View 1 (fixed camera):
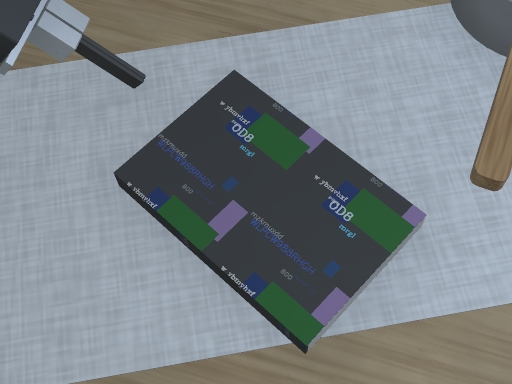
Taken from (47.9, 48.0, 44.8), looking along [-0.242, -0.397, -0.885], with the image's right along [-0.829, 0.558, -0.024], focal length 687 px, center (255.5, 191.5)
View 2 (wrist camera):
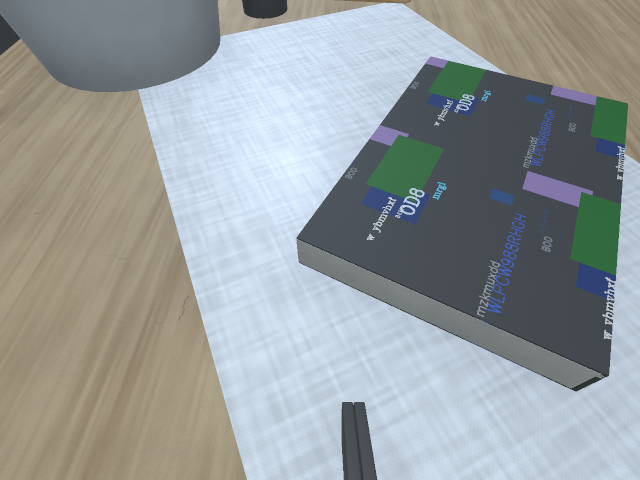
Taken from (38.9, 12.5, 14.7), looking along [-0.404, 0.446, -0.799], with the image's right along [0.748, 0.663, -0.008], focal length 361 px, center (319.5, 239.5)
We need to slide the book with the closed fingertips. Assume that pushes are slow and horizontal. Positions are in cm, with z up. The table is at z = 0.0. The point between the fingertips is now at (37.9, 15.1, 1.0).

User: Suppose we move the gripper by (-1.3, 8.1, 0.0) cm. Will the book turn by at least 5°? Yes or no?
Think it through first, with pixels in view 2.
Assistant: The push goes from (352, 419) to (440, 254).
In view 2, it goes mostly up.
The center of mass is at (481, 174).
The push's line passes through the center of mass.
Pushing up, through the center of mass, slides it with almost no turn.
Answer: No
